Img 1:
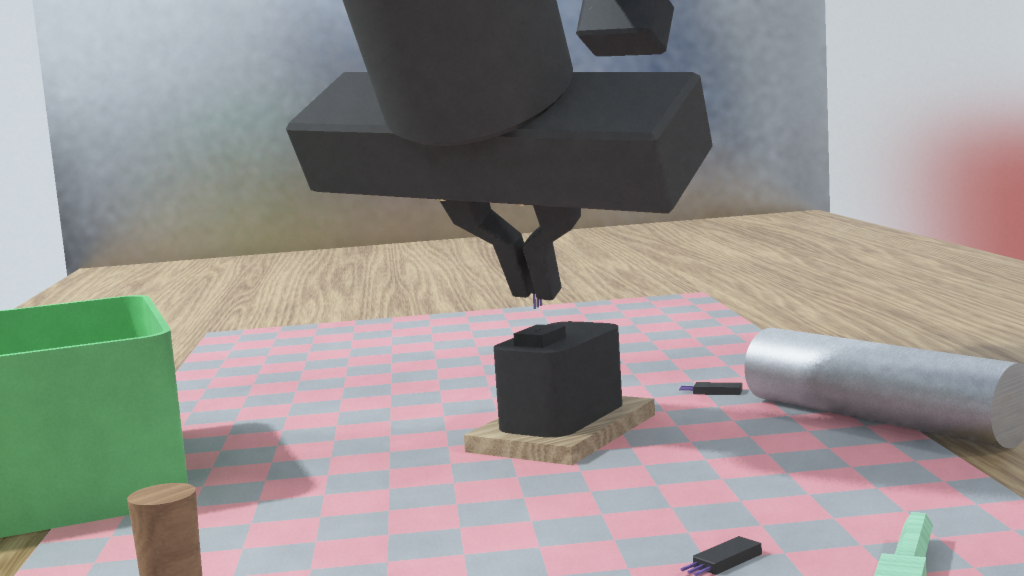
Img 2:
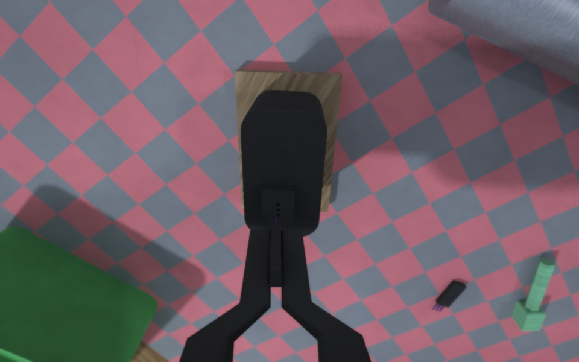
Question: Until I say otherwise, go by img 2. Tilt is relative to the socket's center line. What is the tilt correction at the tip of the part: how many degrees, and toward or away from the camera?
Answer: 2.5° away from the camera
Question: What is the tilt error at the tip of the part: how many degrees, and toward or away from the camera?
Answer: 2.5° toward the camera
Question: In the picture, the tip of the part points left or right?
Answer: left
